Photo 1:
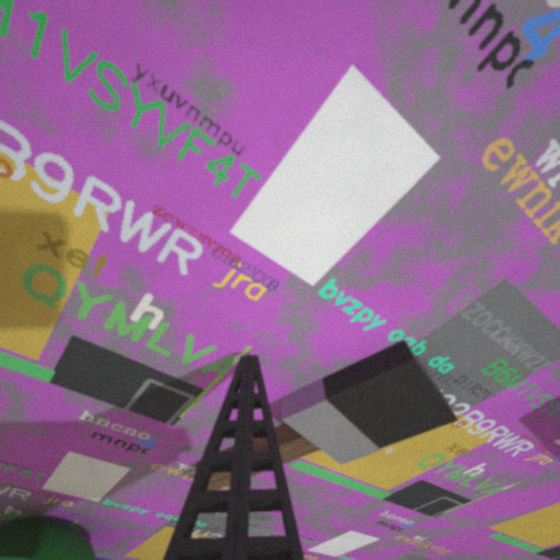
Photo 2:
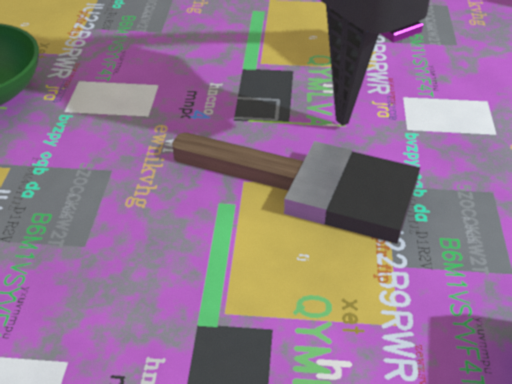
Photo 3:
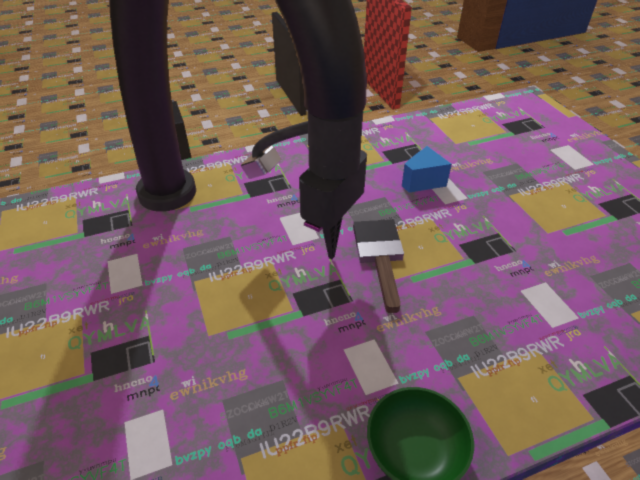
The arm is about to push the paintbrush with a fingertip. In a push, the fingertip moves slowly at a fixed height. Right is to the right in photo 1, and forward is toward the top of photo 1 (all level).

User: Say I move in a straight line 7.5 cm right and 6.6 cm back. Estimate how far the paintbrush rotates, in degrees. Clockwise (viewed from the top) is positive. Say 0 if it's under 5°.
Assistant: 38
